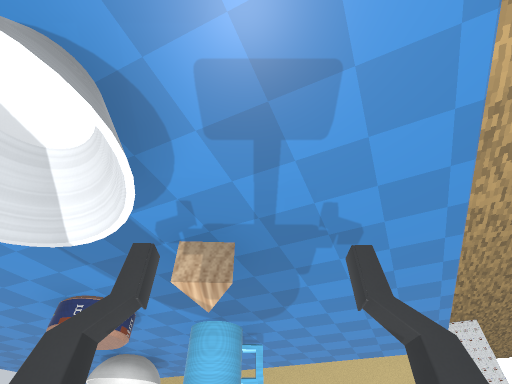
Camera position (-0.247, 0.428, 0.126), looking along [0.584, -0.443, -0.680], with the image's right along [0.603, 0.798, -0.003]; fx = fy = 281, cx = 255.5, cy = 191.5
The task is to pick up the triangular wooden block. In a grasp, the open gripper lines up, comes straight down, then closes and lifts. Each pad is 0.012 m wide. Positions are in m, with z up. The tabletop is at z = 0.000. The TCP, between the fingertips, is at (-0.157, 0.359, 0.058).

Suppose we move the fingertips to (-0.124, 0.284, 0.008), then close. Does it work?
No.

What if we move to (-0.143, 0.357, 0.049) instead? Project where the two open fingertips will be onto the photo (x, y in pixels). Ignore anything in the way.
(182, 249) and (353, 250)

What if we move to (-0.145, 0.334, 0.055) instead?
(148, 269) and (313, 270)
